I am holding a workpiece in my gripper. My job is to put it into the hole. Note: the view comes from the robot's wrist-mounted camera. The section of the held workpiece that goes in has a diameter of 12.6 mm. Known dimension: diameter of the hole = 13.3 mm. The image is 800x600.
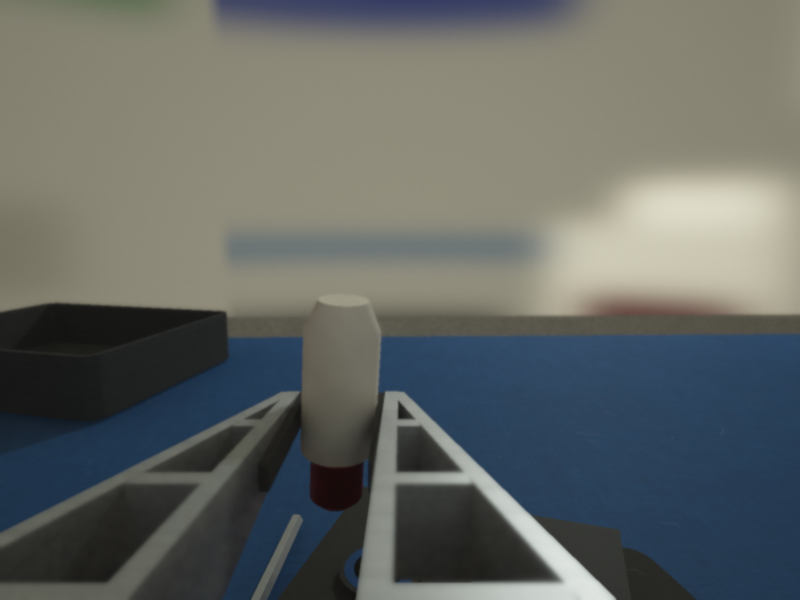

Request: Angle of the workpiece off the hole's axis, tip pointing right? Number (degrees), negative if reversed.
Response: -3.2
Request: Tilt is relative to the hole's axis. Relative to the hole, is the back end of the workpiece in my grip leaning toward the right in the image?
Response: Yes
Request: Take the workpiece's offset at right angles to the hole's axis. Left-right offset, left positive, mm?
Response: 10.7 mm
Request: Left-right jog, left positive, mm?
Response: -10.7 mm
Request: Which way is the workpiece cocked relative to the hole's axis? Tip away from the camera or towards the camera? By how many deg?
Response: 4.2° away
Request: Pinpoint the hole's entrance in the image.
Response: [380, 567]
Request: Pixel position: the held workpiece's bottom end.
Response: [335, 500]
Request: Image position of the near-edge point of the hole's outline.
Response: [382, 586]
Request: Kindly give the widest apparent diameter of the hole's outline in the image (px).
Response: 54
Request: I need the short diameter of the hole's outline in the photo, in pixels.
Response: 36
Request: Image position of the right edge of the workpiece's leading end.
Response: [354, 500]
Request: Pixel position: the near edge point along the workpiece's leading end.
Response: [335, 511]
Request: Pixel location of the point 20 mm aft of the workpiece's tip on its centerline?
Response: [338, 423]
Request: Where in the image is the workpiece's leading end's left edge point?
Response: [317, 500]
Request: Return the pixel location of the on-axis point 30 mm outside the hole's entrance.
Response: [379, 452]
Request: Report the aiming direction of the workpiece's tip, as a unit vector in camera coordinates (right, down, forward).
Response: [-0.06, 0.97, 0.21]
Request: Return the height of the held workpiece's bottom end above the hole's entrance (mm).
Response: 18.1
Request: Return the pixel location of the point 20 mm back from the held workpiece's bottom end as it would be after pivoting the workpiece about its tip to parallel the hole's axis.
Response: [334, 420]
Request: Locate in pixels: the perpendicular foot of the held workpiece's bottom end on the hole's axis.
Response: [380, 499]
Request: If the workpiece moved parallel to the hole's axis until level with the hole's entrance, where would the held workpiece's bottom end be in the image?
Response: [337, 568]
